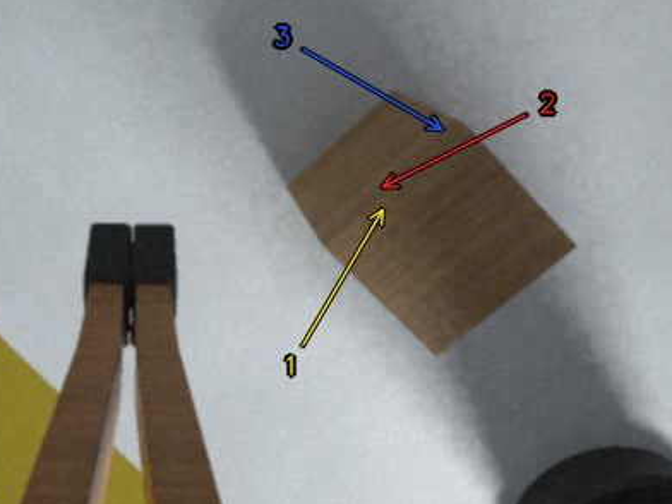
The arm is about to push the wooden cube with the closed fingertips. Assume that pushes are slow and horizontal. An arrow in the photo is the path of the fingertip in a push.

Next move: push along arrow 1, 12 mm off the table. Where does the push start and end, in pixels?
From (302, 345) to (382, 210)

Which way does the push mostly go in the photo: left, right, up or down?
up

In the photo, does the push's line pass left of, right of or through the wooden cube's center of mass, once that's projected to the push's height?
Through it

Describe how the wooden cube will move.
It slides along with almost no turn.
